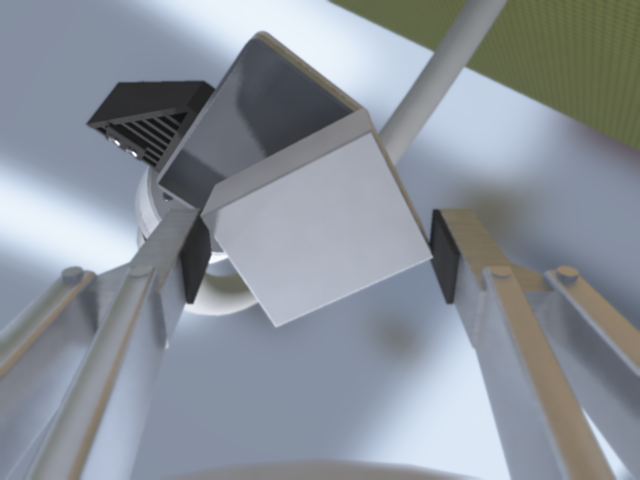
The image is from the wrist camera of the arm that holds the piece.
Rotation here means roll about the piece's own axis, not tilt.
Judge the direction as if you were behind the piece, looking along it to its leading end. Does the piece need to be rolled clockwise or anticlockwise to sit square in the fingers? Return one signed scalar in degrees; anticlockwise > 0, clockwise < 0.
-28

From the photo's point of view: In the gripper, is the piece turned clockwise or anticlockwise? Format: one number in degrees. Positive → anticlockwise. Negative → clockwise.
28
